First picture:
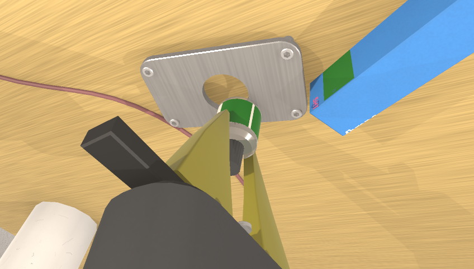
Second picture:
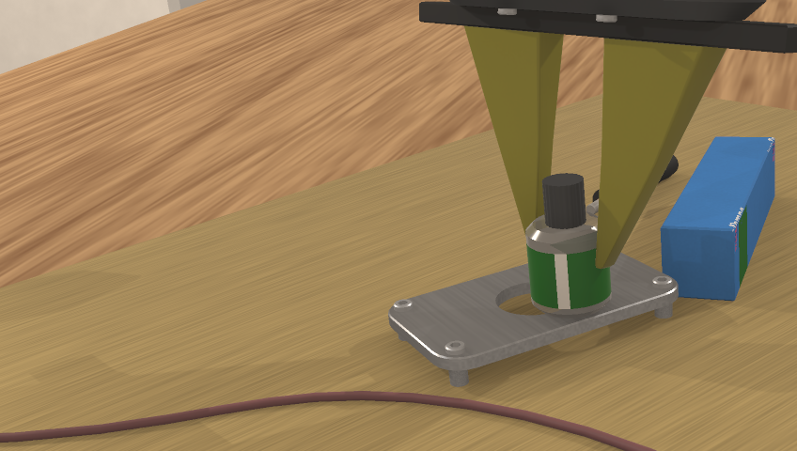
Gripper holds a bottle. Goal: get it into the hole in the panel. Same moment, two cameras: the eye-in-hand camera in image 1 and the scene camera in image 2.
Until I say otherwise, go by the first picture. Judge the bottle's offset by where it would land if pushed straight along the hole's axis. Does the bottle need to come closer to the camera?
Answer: Yes.

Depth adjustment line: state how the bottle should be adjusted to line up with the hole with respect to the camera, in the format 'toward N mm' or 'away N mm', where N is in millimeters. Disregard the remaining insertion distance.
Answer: toward 8 mm

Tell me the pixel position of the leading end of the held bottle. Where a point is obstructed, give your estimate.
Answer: (240,111)

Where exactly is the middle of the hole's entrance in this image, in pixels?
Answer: (225,93)

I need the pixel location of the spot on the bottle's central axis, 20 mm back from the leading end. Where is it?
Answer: (233,140)

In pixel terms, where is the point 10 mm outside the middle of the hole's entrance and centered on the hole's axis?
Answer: (221,107)

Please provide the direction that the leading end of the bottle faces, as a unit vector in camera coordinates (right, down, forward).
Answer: [0.16, -0.72, 0.68]

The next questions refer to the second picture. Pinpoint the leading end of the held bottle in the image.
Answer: (571,304)

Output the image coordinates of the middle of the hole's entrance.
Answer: (535,297)

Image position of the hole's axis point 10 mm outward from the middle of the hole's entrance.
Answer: (532,265)

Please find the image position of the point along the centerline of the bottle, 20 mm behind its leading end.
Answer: (566,236)

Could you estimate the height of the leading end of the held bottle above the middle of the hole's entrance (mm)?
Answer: 1

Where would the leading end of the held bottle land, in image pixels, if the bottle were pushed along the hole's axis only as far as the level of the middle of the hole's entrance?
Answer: (571,305)

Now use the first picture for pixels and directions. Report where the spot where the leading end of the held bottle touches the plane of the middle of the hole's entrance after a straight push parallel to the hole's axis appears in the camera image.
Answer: (240,110)

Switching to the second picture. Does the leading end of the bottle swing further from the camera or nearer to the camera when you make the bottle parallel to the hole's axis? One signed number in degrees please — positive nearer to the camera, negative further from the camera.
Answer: 0

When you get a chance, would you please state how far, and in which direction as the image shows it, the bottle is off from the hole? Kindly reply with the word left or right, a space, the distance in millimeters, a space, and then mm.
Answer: right 10 mm
